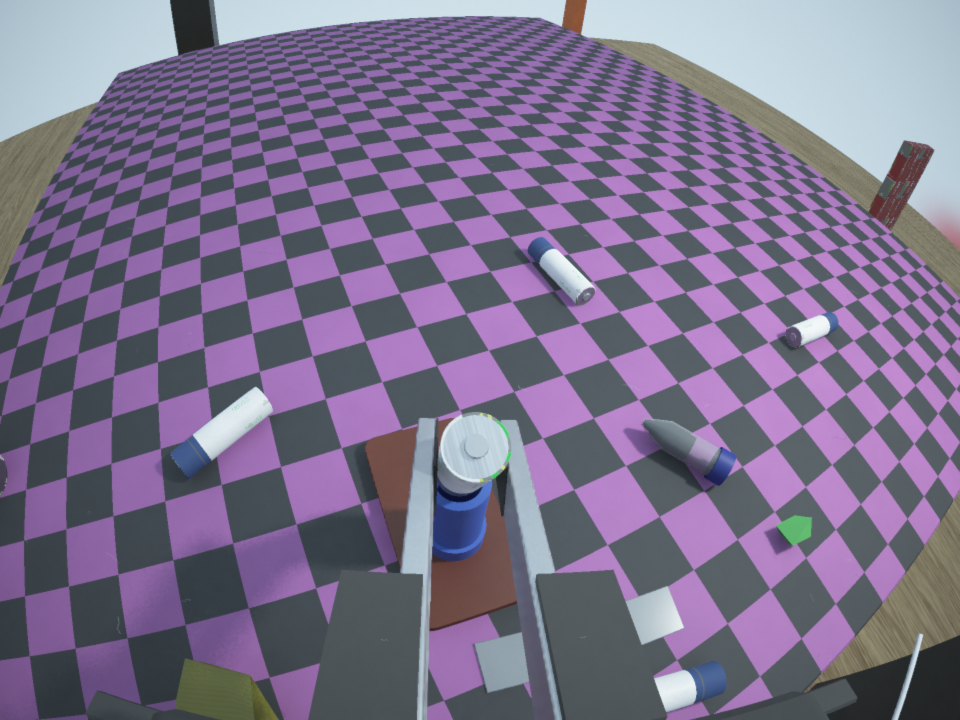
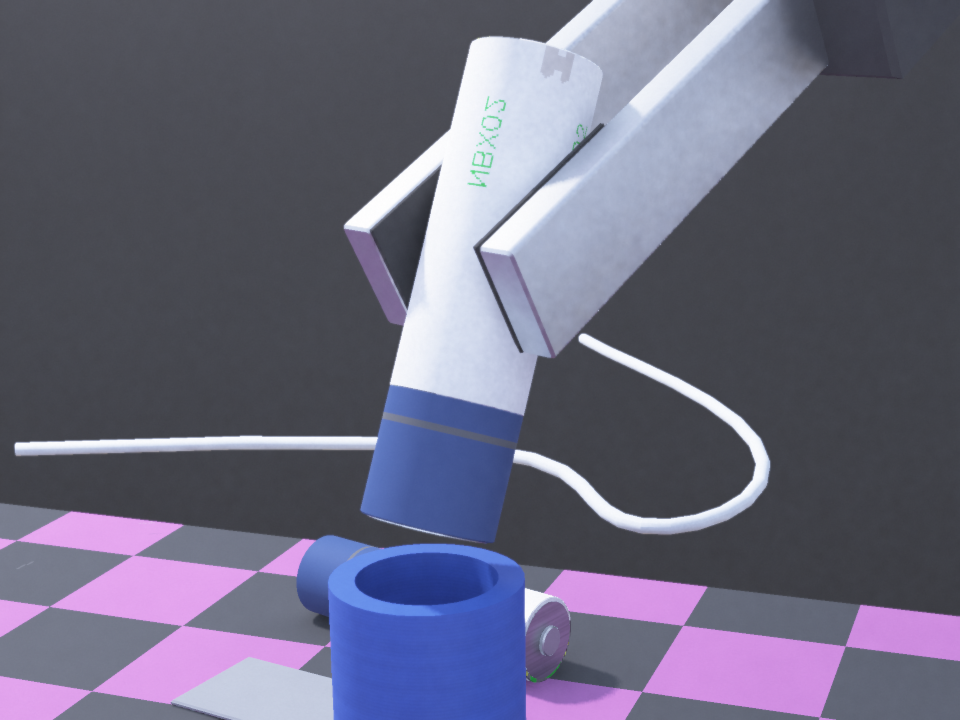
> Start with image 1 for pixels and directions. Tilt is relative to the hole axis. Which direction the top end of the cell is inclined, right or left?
It is inclined to the right.
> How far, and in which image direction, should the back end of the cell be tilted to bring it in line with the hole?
3° to the left
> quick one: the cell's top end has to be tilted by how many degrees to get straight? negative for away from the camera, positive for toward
-22°
